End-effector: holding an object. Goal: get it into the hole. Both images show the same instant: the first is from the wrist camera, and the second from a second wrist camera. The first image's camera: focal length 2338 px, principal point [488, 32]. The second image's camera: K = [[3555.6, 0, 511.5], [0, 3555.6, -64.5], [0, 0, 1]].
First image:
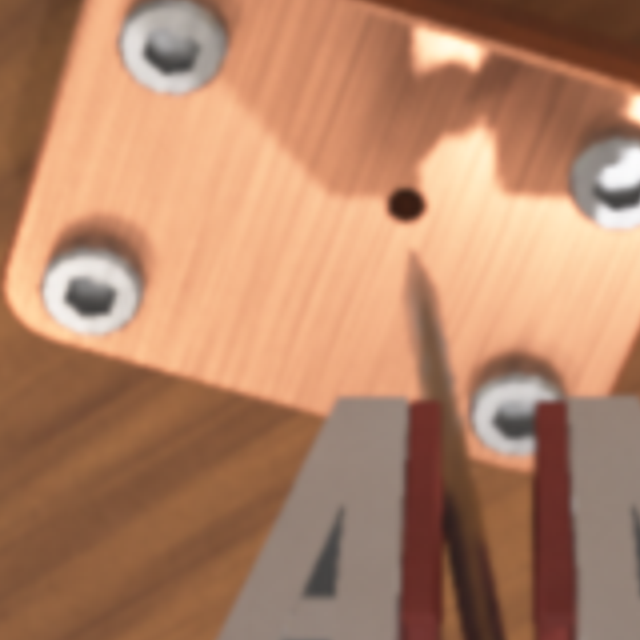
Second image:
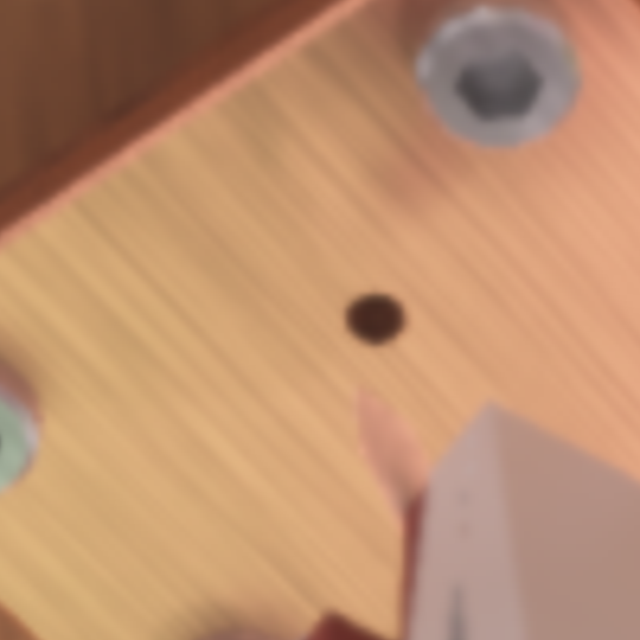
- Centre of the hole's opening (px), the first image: [406, 205]
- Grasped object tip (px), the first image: [411, 250]
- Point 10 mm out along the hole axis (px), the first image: [400, 300]
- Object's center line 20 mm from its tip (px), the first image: [466, 545]
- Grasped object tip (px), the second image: [359, 390]
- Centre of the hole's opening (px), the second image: [376, 319]
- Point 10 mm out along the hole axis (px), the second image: [367, 468]
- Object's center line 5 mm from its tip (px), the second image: [399, 465]
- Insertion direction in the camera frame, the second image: [0.00, -0.46, 0.89]
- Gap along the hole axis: 6.1 mm
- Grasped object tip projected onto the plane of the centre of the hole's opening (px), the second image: [365, 301]
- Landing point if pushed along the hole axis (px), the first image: [414, 194]
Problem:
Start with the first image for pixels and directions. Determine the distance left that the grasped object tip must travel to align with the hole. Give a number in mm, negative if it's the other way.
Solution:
+0.4
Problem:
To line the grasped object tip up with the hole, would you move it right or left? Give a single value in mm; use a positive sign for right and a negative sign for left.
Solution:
-0.4
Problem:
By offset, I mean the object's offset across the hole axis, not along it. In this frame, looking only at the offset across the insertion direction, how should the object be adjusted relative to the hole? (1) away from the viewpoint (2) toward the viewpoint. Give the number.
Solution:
1
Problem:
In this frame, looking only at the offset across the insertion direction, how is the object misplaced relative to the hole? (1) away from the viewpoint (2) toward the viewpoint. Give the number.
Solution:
2
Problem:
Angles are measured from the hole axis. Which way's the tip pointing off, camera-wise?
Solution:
Toward the camera.
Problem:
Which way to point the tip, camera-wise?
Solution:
Away from the camera.
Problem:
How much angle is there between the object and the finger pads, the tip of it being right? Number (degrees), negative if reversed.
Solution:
-9
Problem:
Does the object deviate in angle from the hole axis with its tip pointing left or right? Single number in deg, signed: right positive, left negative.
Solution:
-10
